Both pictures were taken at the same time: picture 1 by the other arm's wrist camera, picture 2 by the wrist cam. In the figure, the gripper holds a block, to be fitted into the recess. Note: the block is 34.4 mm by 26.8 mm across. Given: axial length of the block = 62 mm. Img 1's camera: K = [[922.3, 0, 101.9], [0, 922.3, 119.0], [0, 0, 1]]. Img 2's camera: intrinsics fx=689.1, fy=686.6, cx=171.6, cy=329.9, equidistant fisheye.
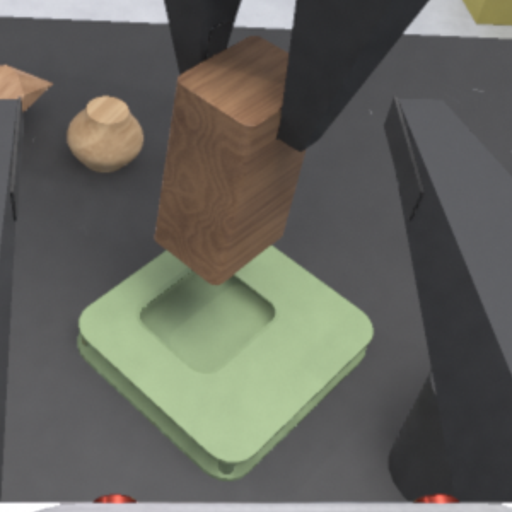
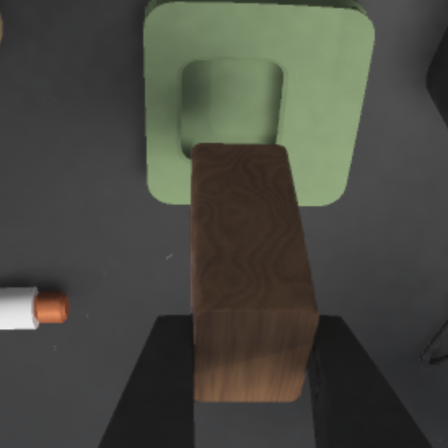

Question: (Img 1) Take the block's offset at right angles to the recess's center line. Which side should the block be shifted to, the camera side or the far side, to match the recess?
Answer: The far side, 1.6 mm.
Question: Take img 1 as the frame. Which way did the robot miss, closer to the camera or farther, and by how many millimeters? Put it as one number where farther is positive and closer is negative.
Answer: -1.6 mm
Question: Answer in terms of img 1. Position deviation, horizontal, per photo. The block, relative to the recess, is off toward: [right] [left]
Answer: Left
